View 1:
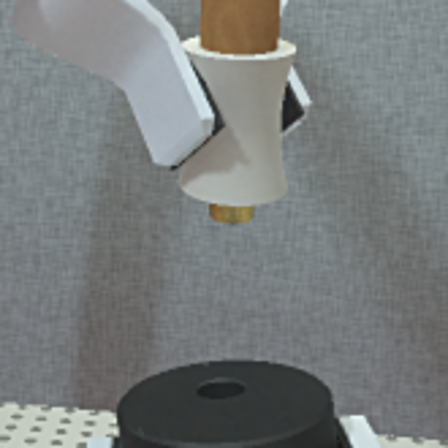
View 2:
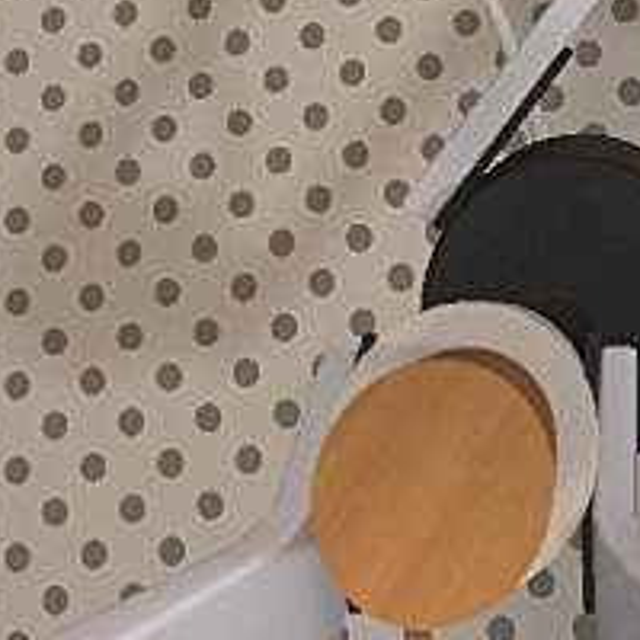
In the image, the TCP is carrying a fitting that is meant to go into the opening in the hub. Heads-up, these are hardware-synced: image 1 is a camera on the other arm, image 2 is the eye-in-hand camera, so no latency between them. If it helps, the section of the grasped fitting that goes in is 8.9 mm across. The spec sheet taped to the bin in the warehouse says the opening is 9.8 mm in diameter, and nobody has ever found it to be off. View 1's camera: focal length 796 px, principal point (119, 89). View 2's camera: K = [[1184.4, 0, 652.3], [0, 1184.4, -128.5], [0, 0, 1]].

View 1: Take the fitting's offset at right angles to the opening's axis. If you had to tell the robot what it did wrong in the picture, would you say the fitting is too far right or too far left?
I'd say it's too far right.
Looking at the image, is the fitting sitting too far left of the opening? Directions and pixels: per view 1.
No
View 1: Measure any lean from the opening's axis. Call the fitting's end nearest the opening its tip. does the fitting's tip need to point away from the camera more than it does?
no
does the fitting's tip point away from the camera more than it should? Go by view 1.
yes
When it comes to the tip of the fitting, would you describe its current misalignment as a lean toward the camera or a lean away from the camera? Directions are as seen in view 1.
Away
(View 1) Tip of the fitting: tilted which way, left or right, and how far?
7.6° to the left
